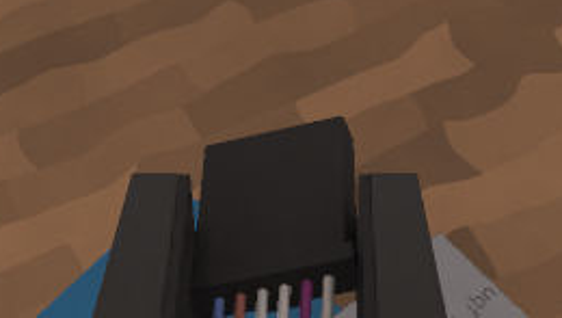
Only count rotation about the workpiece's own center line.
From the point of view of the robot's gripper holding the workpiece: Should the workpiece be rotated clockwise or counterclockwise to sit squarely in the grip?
clockwise
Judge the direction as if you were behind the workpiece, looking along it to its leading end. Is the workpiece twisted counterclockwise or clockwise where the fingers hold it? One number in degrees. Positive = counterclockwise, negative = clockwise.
+18
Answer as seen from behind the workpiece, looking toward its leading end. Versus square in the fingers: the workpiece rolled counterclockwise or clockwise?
counterclockwise
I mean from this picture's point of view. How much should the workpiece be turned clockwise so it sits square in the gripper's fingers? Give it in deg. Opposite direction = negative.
+18
